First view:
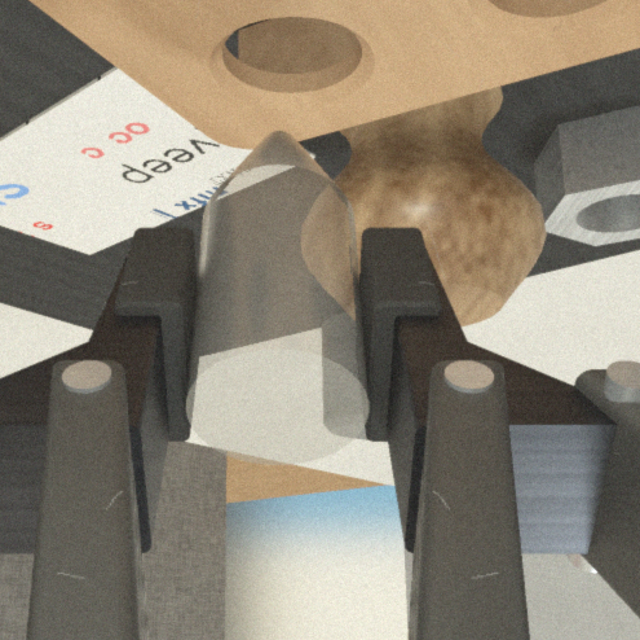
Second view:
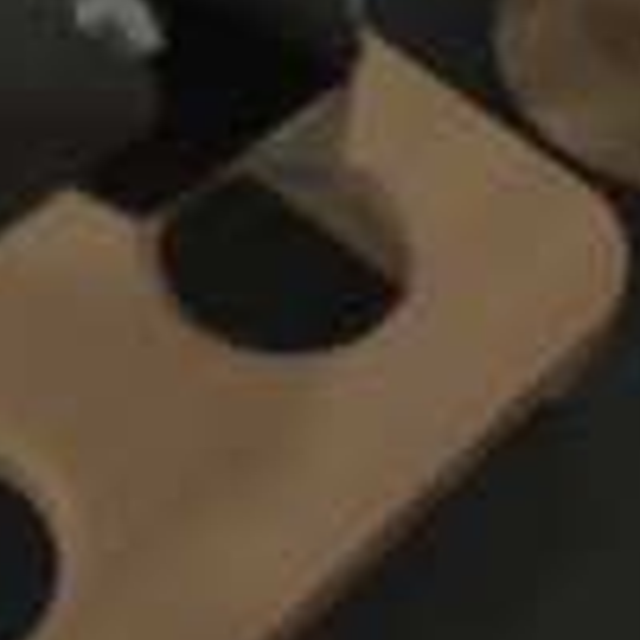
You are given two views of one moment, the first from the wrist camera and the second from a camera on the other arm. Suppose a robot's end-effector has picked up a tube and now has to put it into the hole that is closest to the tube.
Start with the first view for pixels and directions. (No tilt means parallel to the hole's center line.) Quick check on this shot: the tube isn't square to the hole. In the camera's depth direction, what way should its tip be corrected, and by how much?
Toward the camera, 26°
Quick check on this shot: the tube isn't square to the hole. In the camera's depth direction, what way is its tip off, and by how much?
Away from the camera, 26°
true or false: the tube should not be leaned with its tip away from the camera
true
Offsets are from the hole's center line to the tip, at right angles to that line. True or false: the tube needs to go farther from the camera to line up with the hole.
False
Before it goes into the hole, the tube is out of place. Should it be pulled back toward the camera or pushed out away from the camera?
Pulled back
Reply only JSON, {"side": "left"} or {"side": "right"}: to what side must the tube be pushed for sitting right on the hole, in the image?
{"side": "right"}
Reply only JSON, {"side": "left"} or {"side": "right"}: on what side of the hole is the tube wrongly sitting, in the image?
{"side": "left"}
